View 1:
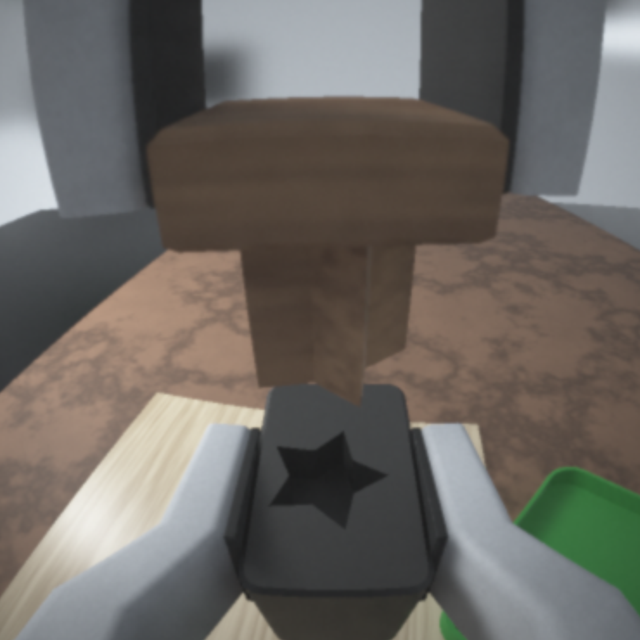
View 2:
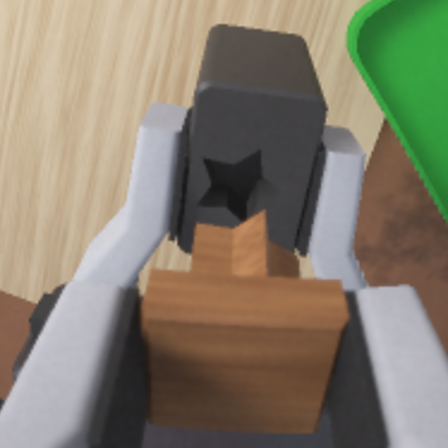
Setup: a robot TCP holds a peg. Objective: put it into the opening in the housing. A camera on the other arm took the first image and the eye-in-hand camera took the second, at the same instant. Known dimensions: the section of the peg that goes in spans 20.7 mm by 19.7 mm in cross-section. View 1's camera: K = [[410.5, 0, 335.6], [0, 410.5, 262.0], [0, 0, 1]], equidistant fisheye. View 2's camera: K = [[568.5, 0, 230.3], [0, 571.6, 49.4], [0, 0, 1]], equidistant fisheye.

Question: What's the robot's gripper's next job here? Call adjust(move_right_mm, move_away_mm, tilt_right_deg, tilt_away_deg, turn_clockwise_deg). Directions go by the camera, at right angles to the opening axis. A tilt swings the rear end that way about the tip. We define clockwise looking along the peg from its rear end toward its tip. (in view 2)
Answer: adjust(-1.0, 1.9, 0, 0, 4)
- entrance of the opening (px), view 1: (324, 476)
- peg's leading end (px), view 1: (326, 353)
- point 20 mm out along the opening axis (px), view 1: (321, 400)
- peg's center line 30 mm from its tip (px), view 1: (323, 124)
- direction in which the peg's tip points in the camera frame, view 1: [0.00, 0.89, 0.46]
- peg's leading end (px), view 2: (241, 253)
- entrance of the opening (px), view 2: (238, 187)
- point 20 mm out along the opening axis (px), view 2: (236, 239)
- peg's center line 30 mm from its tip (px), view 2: (238, 374)
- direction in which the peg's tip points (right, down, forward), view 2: [0.03, -0.31, 0.95]
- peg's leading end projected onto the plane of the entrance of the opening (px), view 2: (242, 180)
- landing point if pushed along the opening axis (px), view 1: (329, 467)
